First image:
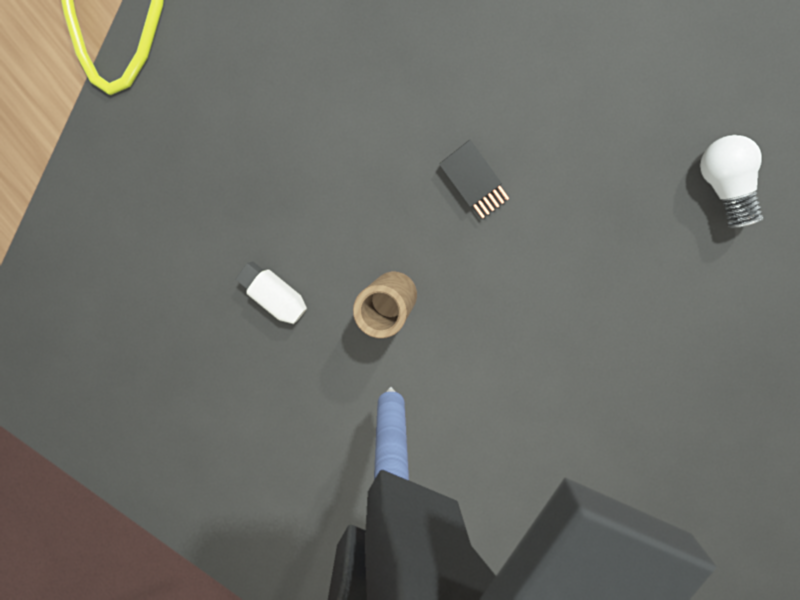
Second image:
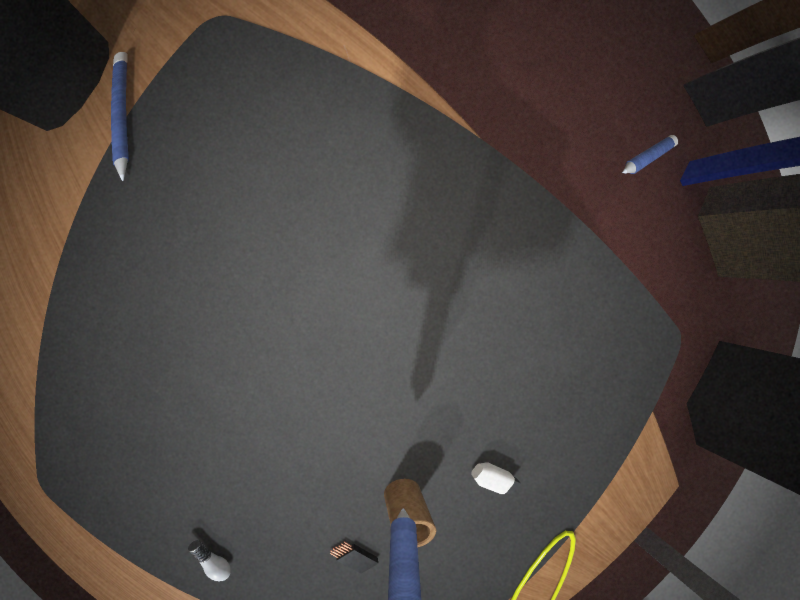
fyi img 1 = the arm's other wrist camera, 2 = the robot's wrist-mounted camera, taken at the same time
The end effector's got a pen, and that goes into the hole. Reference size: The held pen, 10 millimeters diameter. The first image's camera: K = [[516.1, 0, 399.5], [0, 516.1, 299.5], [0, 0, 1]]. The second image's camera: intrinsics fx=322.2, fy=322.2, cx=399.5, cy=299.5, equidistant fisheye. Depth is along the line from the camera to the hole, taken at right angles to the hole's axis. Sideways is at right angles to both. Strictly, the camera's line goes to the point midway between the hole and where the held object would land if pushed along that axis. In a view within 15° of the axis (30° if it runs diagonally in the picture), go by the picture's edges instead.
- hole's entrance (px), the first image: (379, 312)
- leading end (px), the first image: (390, 388)
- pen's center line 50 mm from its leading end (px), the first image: (391, 465)
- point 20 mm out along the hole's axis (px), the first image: (369, 324)
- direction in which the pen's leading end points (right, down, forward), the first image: [-0.02, -0.30, 0.96]
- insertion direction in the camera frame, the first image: [0.15, -0.20, 0.97]
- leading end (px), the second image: (403, 509)
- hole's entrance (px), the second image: (415, 535)
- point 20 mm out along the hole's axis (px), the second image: (424, 563)
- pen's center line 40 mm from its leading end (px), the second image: (404, 576)
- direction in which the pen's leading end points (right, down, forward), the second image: [0.00, 0.00, 1.00]
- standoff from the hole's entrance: 9 mm
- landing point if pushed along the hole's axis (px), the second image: (399, 497)
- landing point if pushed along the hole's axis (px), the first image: (394, 380)
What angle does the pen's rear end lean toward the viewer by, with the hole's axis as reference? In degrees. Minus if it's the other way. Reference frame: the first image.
-0.1
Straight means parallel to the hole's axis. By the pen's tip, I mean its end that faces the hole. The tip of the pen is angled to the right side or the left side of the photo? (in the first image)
It is angled to the left side.
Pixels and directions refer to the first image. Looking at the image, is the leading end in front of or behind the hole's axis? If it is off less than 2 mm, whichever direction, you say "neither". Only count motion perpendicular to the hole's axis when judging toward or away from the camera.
behind
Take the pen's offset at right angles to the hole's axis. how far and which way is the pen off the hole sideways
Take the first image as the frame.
19 mm right
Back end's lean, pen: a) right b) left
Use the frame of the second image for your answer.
b
